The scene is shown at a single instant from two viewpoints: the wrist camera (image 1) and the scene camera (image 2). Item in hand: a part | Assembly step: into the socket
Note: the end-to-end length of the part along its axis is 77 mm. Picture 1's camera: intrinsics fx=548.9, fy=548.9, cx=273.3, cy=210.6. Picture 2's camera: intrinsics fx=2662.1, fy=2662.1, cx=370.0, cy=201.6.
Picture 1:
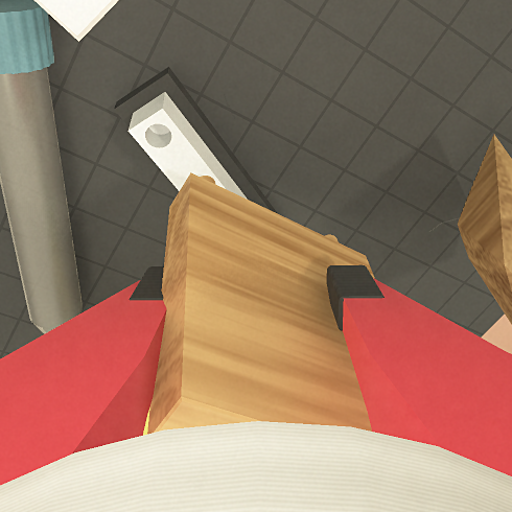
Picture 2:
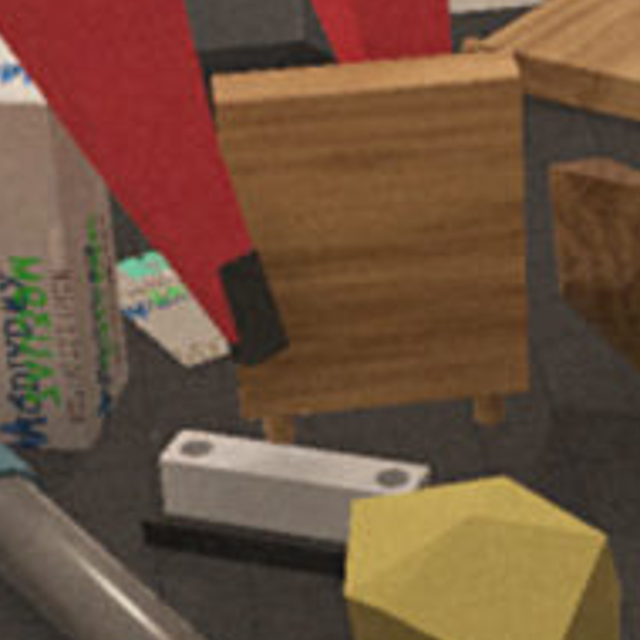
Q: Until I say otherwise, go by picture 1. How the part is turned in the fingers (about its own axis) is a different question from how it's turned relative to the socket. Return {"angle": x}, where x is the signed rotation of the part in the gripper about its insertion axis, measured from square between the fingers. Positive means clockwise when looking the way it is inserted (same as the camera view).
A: {"angle": 32}

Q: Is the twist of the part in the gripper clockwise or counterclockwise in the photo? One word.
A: clockwise

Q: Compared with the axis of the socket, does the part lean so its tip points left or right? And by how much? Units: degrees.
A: right, 1°

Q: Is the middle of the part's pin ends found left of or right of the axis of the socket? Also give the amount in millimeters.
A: right, 17.5 mm

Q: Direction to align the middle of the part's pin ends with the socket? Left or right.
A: left

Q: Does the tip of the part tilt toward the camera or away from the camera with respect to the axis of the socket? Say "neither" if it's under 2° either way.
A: neither

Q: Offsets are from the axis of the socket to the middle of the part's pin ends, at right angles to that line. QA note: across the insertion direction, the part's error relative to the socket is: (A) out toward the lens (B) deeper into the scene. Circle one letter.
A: B

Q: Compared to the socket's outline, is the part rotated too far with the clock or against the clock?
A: against
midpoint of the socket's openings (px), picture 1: (204, 192)
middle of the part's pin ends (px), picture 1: (269, 213)
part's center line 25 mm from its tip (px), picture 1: (279, 269)
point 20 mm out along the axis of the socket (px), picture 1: (204, 232)
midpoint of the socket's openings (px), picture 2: (293, 463)
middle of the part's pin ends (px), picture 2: (385, 429)
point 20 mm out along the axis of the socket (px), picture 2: (285, 374)
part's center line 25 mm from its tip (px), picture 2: (379, 320)
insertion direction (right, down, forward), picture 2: [0.06, 0.89, 0.45]
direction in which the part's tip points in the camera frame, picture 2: [0.05, 0.88, 0.47]
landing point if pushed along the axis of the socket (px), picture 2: (386, 442)
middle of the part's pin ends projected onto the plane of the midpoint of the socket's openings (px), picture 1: (268, 208)

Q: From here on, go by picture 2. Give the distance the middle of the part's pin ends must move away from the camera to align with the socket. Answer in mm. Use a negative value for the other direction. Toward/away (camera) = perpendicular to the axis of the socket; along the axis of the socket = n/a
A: -5.0

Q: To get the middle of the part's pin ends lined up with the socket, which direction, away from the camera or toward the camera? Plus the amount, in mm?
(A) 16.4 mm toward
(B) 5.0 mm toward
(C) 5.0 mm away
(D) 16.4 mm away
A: B
